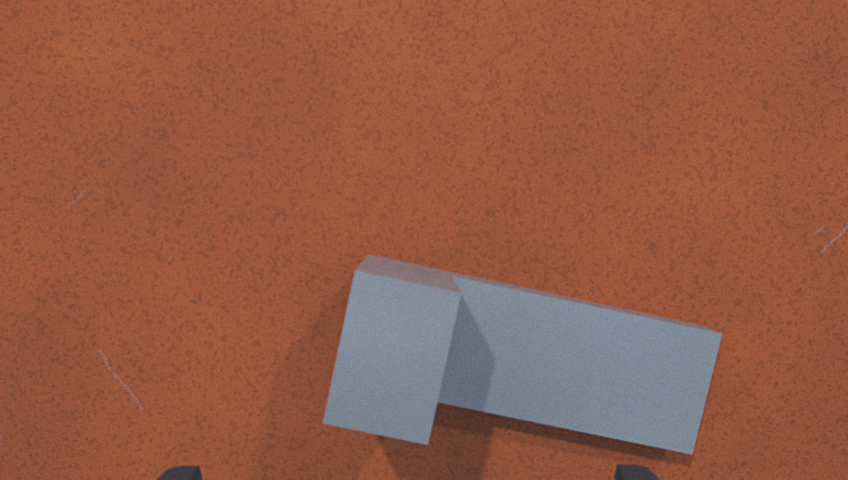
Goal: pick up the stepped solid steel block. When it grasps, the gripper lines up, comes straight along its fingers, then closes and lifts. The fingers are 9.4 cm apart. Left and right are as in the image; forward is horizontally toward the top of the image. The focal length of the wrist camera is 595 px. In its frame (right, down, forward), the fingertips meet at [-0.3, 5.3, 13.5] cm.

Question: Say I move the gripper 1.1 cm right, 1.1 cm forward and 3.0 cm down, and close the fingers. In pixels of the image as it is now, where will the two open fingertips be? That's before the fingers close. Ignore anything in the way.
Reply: [278, 382] and [617, 382]

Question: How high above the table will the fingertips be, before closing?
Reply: 2.4 cm

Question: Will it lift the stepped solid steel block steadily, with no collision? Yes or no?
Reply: Yes

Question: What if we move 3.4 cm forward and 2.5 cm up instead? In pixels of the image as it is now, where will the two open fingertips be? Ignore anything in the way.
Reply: [147, 351] and [666, 352]
